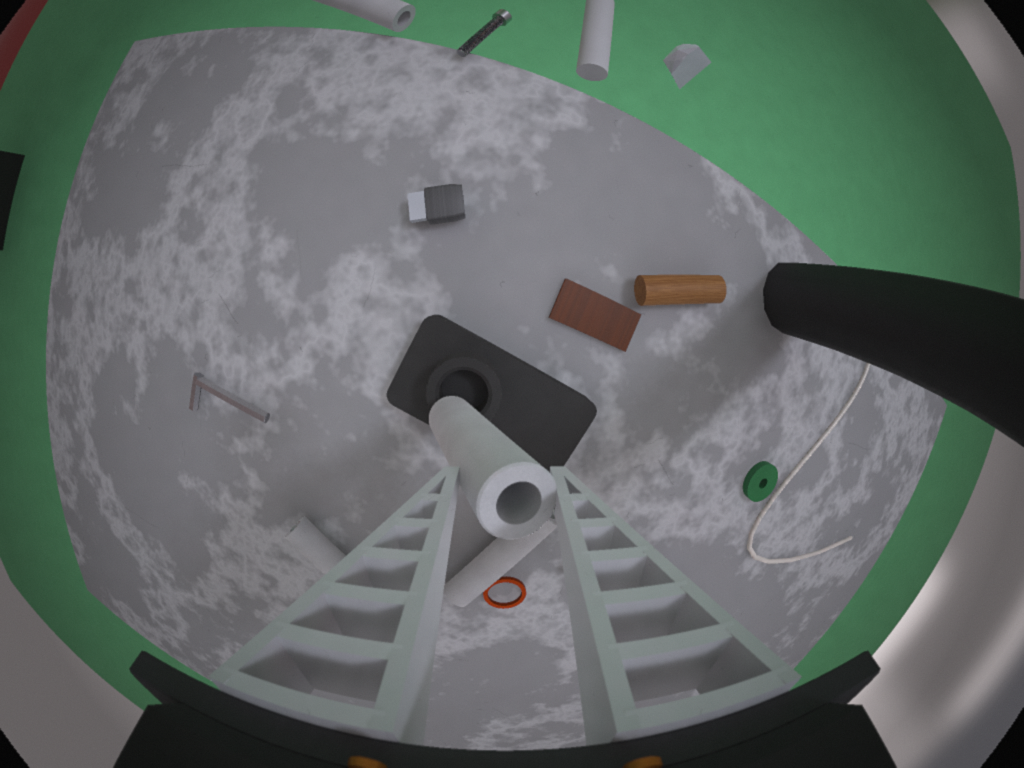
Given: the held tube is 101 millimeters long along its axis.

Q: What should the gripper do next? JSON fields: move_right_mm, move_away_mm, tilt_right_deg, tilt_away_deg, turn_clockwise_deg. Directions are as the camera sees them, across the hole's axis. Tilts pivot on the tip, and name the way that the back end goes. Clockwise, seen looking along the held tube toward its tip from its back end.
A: {"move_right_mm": 3.5, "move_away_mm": -11.3, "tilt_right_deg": -13, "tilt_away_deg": 8, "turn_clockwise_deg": 0}
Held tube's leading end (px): (451, 418)
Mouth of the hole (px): (463, 395)
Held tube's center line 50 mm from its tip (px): (474, 447)
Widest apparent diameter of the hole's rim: 50 px
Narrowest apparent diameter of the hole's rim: 48 px
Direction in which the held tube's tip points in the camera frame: [-0.31, -0.14, 0.94]
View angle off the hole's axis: 14.6°
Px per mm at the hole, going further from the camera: 1.8
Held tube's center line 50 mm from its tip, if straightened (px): (441, 457)
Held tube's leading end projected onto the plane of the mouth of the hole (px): (452, 413)
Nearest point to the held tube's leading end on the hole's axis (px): (462, 399)
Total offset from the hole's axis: 11.8 mm
